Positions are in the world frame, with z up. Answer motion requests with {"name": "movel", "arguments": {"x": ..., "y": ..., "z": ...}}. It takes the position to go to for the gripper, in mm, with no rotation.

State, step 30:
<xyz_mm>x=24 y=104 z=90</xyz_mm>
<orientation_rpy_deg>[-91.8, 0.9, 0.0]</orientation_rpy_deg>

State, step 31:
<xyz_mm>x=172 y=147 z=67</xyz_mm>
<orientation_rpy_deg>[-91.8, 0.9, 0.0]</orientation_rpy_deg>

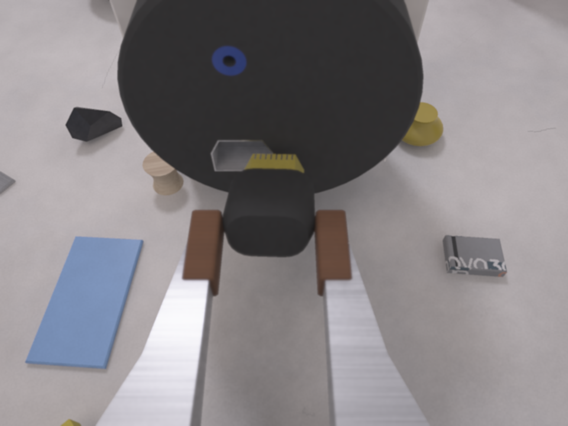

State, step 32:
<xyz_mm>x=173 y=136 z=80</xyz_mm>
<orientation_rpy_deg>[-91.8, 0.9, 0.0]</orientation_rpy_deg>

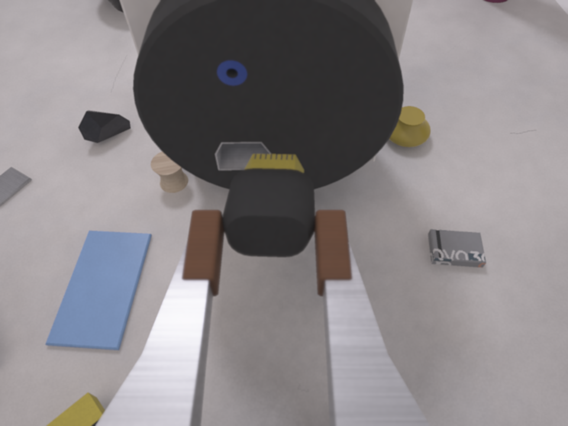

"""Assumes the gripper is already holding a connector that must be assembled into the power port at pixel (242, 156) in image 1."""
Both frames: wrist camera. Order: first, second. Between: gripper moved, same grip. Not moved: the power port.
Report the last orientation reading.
[-91.8, 0.9, 0.0]
